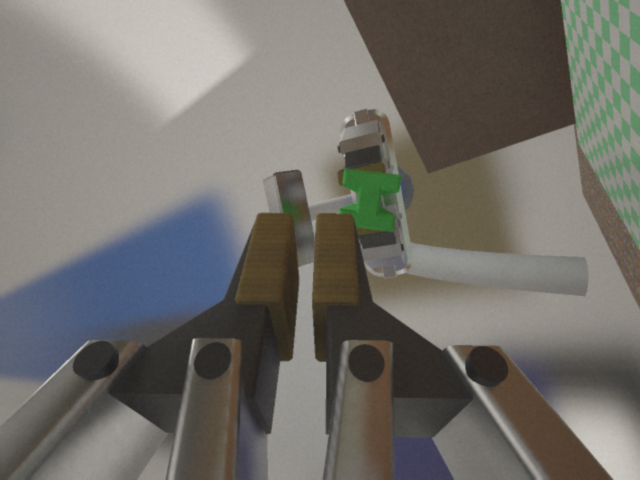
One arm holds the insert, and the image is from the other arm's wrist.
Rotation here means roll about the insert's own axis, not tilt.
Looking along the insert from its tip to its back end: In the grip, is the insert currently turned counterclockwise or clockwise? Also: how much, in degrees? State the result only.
Clockwise, 18°
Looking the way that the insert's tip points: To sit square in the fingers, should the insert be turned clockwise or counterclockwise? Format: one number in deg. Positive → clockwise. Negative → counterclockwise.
18
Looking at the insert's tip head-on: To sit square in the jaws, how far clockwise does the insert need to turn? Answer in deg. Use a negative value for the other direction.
-18
